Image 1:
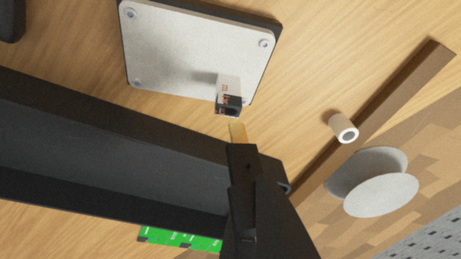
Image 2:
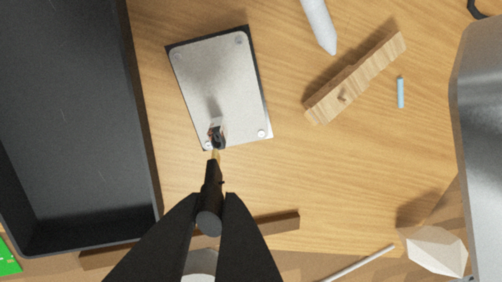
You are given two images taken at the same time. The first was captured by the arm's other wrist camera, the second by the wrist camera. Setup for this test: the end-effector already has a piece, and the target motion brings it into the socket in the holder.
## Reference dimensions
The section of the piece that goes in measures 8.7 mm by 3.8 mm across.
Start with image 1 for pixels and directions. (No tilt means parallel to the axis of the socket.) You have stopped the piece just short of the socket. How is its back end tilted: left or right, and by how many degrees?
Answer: Right, 8.3°
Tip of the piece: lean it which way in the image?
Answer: Right
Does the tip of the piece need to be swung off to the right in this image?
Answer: Yes.
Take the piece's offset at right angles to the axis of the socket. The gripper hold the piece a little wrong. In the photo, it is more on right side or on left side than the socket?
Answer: Right side
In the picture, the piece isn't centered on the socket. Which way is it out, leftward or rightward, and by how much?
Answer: Rightward, 4.1 mm
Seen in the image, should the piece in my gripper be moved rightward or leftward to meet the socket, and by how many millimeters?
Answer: Leftward, 4.1 mm
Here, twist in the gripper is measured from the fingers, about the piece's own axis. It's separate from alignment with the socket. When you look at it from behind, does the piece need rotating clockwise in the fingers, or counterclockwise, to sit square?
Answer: clockwise
